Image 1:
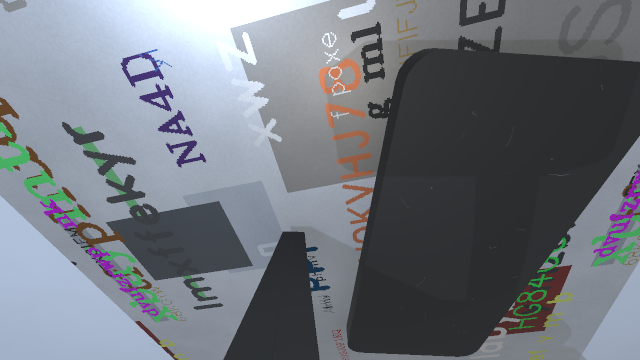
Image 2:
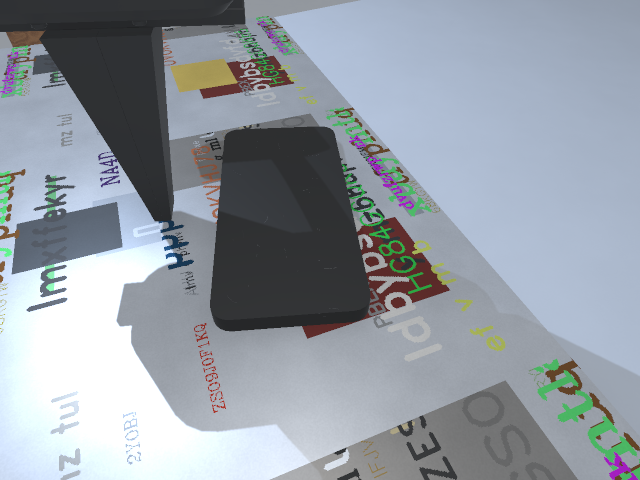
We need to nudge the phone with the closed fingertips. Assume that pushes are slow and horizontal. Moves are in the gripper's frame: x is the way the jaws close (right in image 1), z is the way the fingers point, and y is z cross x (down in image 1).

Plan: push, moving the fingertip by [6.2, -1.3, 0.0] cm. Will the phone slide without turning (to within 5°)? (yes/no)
no
